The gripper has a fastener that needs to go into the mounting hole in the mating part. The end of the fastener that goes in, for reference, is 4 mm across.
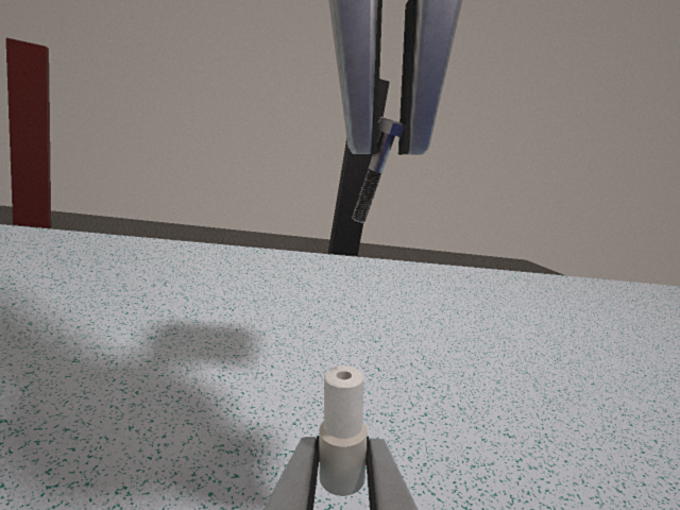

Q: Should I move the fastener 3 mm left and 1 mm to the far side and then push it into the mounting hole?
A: No. Swing the fastener's tail end 16.7° left and 8.8° to the far side, pivoting on its leading end. Then make that move, and slide it straight in.
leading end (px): [358, 219]
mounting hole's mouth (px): [344, 375]
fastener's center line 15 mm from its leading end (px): [376, 167]
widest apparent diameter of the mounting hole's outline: 15 px
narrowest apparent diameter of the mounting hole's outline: 8 px
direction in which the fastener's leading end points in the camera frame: [-0.29, 0.88, 0.38]
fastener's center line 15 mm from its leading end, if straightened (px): [360, 163]
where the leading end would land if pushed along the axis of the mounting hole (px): [354, 378]
